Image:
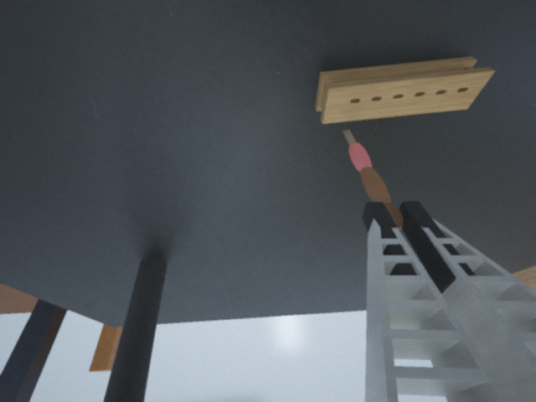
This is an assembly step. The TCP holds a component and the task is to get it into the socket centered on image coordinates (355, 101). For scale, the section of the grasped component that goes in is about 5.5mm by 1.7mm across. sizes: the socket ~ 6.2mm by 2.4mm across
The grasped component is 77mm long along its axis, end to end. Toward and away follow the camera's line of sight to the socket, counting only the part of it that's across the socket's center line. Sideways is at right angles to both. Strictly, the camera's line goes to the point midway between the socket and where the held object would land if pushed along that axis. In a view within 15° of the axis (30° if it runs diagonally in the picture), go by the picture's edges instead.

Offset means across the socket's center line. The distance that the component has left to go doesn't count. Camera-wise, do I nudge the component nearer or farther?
nearer
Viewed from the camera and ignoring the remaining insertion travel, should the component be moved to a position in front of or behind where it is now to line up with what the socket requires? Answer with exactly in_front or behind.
in_front
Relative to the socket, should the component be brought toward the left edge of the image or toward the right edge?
It should be brought toward the right edge.
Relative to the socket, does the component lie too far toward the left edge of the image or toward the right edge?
It lies too far toward the left edge.
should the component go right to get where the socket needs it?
yes
